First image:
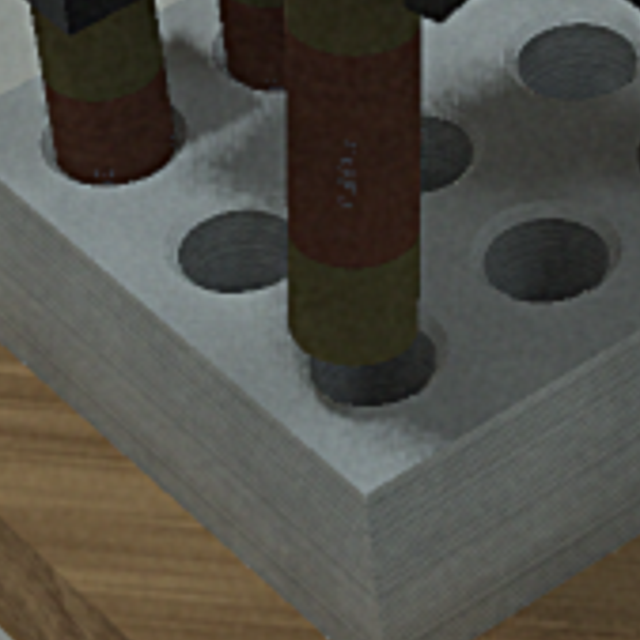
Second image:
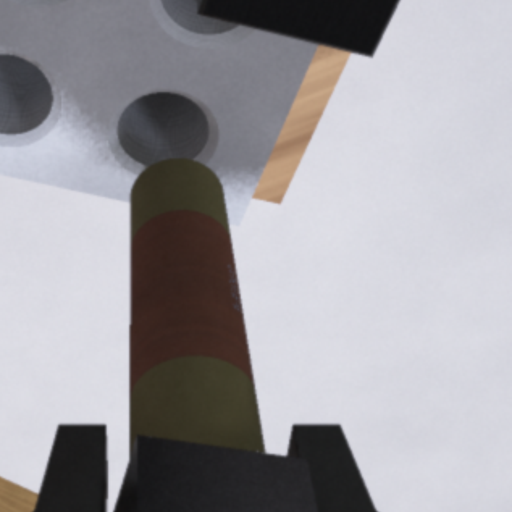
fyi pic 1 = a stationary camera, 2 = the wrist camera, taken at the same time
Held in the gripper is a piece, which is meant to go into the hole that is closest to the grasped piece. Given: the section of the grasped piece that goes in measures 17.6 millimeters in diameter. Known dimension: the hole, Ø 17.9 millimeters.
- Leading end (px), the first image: (353, 324)
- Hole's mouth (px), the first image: (371, 352)
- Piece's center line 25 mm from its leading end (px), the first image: (353, 179)
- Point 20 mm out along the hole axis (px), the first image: (360, 245)
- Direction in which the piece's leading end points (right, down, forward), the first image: [-0.03, 0.78, 0.63]
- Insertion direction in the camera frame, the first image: [0.05, 0.74, 0.67]
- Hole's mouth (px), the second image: (163, 136)
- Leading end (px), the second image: (176, 198)
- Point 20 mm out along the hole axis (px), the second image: (162, 201)
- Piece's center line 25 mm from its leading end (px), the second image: (183, 282)
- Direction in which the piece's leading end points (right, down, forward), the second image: [0.00, -0.56, 0.83]
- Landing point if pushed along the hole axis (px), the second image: (176, 162)
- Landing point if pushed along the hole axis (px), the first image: (360, 385)

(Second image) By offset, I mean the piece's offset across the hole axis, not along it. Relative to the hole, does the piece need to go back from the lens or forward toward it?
Forward toward the lens, 6.1 mm.

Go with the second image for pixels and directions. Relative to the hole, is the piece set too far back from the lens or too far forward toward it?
Too far back from the lens, 6.1 mm.

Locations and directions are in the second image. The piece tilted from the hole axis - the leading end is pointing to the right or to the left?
Left

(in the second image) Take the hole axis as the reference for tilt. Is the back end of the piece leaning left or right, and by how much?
Right, 2°

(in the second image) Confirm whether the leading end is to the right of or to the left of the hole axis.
Right

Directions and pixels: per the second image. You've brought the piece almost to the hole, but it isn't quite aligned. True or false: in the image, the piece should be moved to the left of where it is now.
True

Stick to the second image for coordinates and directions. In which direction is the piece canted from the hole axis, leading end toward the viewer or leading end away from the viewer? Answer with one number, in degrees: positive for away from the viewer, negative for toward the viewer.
5

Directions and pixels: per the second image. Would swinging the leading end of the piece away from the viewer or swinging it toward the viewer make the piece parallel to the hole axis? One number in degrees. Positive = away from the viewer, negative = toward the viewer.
-5

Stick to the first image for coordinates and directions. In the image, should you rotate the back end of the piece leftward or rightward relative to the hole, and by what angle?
Leftward, 5°

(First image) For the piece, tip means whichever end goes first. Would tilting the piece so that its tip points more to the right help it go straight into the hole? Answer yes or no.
yes
